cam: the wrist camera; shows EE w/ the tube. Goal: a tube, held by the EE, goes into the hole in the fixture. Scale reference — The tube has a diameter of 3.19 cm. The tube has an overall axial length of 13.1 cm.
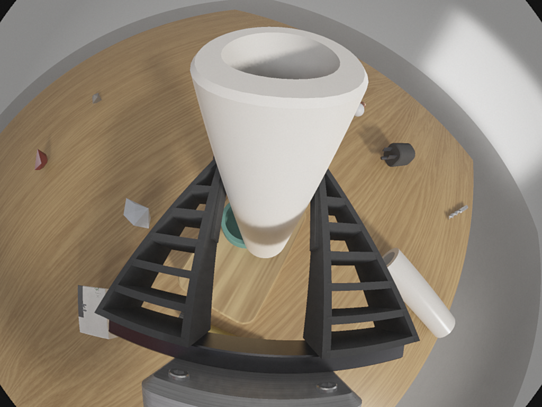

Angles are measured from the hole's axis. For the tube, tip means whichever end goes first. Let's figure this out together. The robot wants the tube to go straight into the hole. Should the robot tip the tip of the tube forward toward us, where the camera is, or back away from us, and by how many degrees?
Forward toward us, 3 degrees.

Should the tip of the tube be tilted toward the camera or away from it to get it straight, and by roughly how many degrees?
Toward the camera, 3°

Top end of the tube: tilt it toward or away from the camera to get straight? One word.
away

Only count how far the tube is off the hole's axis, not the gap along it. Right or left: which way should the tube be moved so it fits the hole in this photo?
left

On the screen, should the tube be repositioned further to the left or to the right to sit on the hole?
It should be repositioned further to the left.

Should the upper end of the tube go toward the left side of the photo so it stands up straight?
No

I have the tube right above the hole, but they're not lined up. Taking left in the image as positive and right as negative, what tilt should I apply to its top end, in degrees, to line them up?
-5°

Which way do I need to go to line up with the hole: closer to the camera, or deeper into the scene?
Deeper into the scene.

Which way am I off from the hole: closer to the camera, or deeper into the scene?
Closer to the camera.
